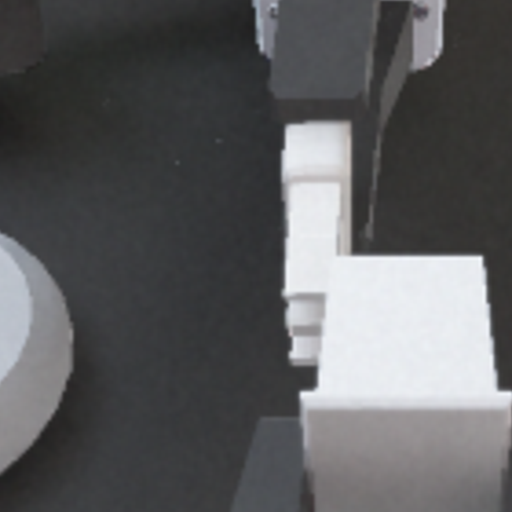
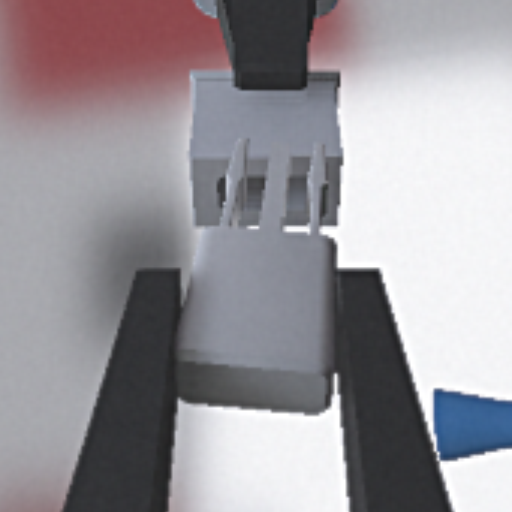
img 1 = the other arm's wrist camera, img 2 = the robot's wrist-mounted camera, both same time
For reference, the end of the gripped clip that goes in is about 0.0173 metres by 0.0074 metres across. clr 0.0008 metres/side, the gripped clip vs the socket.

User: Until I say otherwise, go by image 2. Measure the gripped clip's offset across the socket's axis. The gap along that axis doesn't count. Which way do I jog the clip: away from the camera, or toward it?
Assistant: away
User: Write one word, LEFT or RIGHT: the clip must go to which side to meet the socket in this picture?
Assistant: LEFT
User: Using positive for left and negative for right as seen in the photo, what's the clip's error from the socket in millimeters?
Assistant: -3 mm
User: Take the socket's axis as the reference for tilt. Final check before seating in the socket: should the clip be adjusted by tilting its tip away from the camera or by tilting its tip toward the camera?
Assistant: It should be adjusted by tilting its tip 3° toward the camera.
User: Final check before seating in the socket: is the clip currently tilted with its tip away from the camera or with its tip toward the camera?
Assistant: It is tilted with its tip 3° away from the camera.
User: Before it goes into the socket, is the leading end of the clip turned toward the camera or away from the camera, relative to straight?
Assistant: away
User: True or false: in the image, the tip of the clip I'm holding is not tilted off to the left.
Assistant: True
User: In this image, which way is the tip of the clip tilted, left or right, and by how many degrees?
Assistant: Right, 6 degrees
